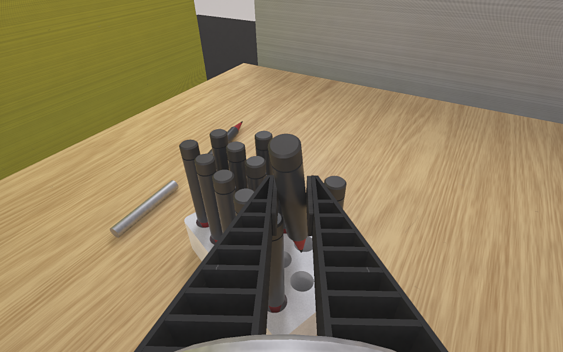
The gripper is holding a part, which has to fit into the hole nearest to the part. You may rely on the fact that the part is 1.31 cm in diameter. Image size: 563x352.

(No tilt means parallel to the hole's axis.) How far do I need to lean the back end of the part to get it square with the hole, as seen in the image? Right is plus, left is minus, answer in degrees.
4°
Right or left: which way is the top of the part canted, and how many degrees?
Left, 4 degrees
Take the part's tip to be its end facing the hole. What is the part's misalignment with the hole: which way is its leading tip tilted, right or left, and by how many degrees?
Right, 4 degrees
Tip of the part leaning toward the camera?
No
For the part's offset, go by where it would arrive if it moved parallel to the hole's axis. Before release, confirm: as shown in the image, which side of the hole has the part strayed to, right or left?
Left
